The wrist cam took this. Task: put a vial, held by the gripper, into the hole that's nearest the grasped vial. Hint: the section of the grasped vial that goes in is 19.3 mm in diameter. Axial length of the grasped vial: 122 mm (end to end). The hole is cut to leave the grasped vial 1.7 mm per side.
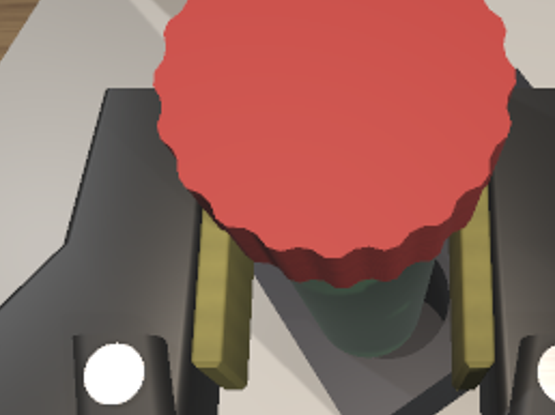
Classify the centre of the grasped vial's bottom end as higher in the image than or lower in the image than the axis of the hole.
lower
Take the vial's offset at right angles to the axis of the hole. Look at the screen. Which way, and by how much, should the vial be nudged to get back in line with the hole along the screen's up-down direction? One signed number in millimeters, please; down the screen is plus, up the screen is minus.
-1.6 mm
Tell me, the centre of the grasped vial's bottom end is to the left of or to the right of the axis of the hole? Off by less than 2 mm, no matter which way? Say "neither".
left
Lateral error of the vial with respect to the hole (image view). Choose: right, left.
Left
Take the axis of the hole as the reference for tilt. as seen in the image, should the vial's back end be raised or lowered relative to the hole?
it should be raised.
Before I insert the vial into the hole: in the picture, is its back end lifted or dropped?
Dropped
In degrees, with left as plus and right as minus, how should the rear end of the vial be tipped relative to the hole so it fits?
+3°
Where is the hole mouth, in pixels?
x=388, y=296
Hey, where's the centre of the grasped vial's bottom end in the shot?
x=368, y=304
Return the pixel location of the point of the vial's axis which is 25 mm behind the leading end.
x=365, y=284
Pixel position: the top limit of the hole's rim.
x=388, y=236
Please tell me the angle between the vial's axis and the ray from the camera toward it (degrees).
7
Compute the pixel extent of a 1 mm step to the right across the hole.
5.4
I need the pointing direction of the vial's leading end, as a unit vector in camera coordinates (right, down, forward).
[0.00, 0.32, 0.95]
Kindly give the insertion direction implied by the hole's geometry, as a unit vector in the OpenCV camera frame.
[0.05, 0.38, 0.92]
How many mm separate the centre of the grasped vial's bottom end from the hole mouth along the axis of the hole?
Can't tell exactly from nearly end-on: about 0 to 16 mm. A look from the side would help.
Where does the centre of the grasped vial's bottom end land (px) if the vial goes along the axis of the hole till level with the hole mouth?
x=368, y=305
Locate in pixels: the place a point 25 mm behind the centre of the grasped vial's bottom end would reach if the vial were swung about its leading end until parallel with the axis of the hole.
x=357, y=274
